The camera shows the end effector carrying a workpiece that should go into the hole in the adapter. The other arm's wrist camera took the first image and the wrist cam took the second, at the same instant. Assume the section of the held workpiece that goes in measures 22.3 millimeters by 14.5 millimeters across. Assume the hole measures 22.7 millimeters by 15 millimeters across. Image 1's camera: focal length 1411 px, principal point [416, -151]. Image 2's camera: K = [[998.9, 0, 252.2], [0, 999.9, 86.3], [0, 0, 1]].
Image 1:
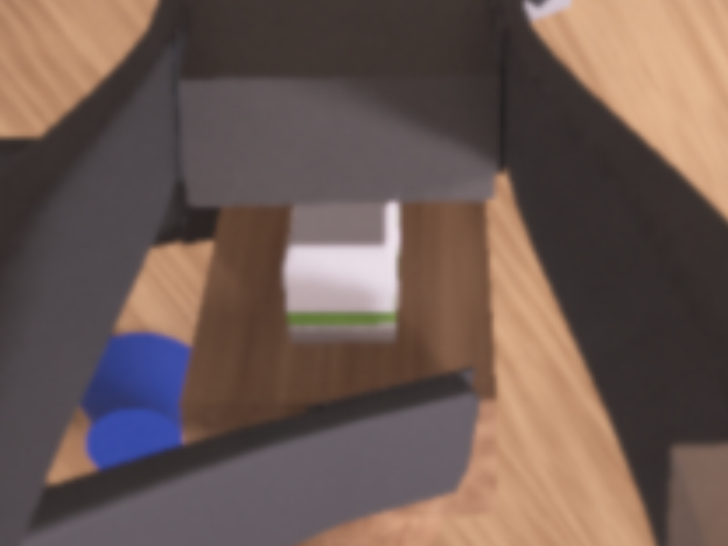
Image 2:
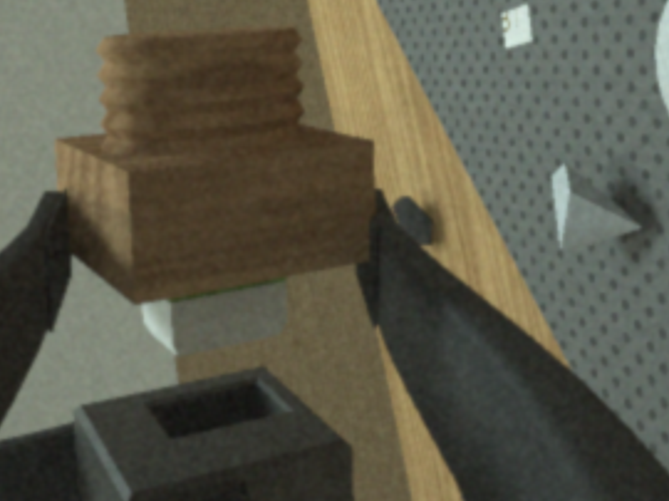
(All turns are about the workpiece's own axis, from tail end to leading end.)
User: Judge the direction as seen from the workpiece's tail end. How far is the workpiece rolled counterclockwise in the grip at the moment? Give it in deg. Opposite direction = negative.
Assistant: +24
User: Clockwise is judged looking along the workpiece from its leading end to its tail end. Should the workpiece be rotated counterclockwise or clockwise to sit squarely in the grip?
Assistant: Counterclockwise
